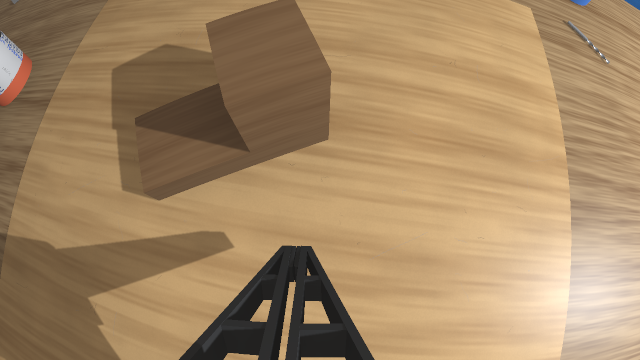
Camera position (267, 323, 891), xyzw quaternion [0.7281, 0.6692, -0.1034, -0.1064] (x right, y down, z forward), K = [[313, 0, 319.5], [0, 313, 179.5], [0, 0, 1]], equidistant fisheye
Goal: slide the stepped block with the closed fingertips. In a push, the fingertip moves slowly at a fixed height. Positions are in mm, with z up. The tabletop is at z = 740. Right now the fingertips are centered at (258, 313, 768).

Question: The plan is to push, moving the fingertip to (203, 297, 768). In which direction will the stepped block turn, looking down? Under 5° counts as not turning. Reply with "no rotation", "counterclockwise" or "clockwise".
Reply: no rotation

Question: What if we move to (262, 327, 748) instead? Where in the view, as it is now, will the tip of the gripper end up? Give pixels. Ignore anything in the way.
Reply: (329, 262)

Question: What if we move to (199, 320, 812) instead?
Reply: (296, 51)

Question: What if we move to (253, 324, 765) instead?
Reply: (323, 238)

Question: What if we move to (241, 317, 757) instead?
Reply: (304, 214)

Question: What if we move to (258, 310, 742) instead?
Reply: (293, 257)

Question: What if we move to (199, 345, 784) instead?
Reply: (364, 93)

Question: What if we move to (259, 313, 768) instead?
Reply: (297, 256)
